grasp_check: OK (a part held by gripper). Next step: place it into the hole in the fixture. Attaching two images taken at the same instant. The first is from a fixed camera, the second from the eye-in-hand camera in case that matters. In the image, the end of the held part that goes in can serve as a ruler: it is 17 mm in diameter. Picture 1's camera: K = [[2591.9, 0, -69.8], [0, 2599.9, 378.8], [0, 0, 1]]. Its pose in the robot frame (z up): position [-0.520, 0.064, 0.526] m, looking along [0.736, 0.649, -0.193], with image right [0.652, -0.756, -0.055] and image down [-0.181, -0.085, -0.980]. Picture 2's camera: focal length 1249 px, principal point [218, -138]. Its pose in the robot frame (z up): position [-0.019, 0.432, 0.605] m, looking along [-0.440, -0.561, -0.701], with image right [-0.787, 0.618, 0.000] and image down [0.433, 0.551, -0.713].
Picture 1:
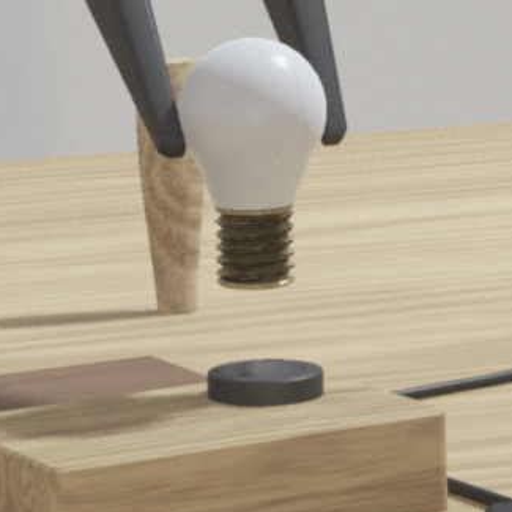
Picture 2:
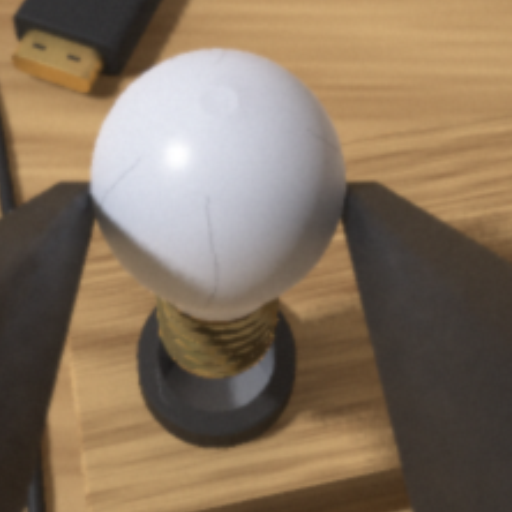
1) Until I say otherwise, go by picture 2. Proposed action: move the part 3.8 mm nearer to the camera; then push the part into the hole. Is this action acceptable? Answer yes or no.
No. That move goes the wrong way. Move the part 3.8 mm further from the camera. Then slide it straight in.
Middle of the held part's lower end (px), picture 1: [255, 282]
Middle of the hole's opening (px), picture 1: [264, 369]
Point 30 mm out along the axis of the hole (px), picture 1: [260, 228]
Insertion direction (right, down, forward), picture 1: [0.06, 0.98, 0.19]
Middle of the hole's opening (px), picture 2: [216, 352]
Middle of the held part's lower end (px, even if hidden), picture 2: [217, 322]
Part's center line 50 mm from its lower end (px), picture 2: [218, 107]
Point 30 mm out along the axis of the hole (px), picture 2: [216, 255]
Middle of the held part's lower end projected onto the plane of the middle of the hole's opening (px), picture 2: [217, 377]
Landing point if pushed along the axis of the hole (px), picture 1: [258, 366]
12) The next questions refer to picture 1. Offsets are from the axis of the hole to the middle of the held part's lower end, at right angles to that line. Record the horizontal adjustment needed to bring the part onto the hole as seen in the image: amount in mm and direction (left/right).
1.4 mm right
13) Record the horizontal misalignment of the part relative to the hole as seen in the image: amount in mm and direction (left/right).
1.4 mm left
